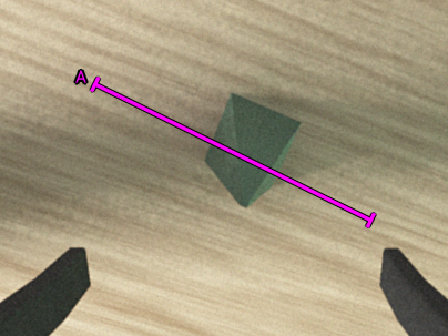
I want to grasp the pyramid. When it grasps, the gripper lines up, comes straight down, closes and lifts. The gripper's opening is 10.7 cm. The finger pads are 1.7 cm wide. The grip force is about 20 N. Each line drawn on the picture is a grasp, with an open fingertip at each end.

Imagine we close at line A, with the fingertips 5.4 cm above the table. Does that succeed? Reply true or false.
true
